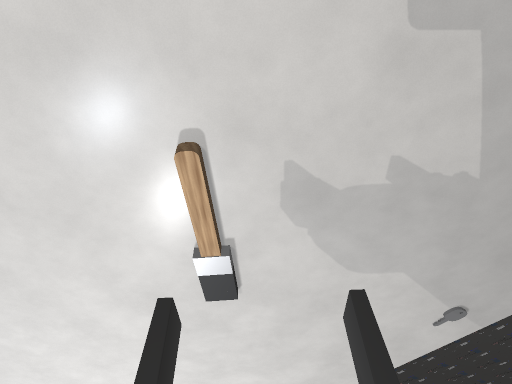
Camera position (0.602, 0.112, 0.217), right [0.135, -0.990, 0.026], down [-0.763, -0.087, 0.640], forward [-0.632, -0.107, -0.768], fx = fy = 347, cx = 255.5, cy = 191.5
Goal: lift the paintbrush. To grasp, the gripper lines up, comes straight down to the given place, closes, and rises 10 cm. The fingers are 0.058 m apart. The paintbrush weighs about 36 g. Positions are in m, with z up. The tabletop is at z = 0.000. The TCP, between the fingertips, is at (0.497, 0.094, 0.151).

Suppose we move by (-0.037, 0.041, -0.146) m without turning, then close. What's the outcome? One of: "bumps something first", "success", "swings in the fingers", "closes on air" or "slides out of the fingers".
success

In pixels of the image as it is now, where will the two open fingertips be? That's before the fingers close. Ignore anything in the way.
(150, 154) and (230, 150)

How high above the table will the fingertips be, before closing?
0.005 m

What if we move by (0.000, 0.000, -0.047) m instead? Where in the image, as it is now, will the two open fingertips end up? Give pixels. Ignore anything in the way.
(193, 216) and (322, 211)

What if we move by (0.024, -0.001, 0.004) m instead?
(179, 279) and (377, 271)

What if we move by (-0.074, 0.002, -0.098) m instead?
(196, 242) and (279, 238)

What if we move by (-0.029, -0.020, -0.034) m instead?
(231, 283) and (352, 277)

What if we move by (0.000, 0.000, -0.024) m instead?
(186, 257) and (332, 251)

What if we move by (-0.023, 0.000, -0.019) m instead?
(184, 300) and (319, 294)

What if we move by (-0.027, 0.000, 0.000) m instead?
(178, 349) and (326, 342)

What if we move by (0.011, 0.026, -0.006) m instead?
(101, 271) and (277, 264)
